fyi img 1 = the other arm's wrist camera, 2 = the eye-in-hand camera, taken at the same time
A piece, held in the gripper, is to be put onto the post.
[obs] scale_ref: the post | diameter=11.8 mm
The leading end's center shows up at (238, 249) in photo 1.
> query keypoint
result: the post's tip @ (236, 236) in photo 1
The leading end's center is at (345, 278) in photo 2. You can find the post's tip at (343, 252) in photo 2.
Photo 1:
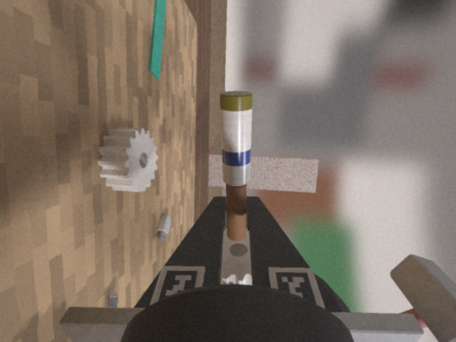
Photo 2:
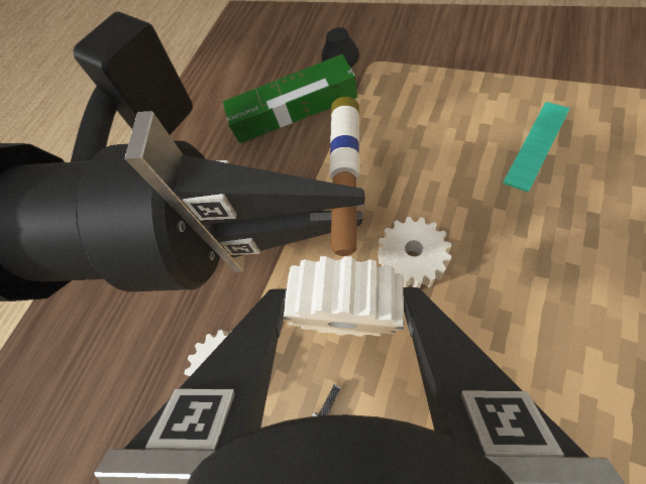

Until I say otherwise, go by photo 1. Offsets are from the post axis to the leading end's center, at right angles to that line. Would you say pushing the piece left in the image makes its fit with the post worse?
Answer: No

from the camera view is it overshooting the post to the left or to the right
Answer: to the right

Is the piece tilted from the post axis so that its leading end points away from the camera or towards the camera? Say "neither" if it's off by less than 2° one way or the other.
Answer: away

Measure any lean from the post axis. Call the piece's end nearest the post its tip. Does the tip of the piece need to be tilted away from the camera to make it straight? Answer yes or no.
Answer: no

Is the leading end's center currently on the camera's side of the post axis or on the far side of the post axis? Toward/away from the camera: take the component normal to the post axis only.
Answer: far side

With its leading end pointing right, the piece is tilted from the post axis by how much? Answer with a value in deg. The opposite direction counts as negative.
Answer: -1.4

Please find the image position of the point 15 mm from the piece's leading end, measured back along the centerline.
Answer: (238, 266)

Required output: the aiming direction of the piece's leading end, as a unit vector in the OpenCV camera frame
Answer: [-0.04, -0.91, -0.41]

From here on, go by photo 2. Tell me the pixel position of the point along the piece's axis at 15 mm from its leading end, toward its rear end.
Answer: (343, 312)

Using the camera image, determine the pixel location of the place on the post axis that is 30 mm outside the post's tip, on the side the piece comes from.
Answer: (342, 320)

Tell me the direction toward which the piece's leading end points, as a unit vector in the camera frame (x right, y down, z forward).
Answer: [0.08, -0.90, 0.42]

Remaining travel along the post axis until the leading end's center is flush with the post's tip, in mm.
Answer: 12.3 mm

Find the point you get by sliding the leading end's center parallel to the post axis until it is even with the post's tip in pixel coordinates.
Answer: (345, 251)

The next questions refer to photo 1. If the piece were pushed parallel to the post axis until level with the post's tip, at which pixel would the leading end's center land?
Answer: (238, 235)

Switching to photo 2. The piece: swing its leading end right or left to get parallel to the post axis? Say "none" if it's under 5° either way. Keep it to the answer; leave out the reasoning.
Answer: none

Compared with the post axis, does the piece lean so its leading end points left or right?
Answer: right
